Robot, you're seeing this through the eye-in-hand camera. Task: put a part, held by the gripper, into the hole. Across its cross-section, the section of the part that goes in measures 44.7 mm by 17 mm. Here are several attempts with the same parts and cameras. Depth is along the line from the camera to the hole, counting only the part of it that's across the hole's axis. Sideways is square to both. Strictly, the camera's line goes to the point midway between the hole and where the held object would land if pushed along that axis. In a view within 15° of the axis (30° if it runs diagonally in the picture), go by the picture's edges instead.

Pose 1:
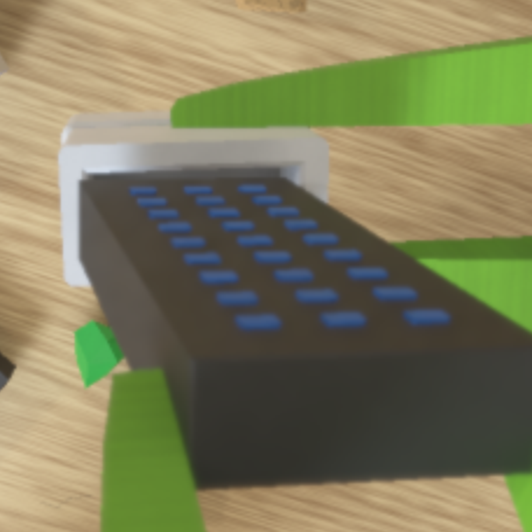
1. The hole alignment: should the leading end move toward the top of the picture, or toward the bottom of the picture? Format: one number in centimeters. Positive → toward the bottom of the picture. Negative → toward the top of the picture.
0.0

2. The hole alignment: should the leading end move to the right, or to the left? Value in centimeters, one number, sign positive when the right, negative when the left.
0.3

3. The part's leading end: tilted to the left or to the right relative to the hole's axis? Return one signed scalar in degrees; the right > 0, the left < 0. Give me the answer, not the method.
-8

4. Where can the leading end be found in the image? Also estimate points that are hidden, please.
(181, 217)

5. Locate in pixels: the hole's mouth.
(194, 213)

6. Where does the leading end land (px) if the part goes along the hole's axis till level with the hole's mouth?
(180, 212)

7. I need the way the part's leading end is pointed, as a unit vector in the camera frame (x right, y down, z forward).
[-0.14, -0.35, 0.93]

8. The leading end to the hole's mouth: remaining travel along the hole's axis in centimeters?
Hard to tell when looking along the axis: probably 0.1 to 2.9 cm. A side view would help.

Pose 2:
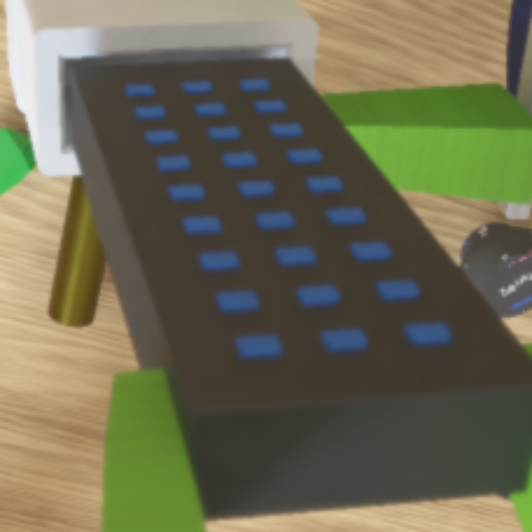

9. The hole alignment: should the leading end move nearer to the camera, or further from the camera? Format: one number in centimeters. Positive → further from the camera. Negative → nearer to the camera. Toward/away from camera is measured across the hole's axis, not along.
0.1

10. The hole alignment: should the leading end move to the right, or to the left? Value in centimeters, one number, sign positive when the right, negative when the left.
0.0

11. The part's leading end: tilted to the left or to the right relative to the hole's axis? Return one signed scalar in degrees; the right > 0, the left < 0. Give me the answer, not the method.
0

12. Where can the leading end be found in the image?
(179, 102)

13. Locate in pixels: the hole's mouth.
(176, 99)

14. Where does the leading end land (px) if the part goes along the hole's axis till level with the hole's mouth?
(176, 95)

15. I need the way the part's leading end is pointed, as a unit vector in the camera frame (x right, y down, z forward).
[-0.14, -0.56, 0.82]

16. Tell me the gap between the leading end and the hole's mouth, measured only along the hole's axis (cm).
0.4
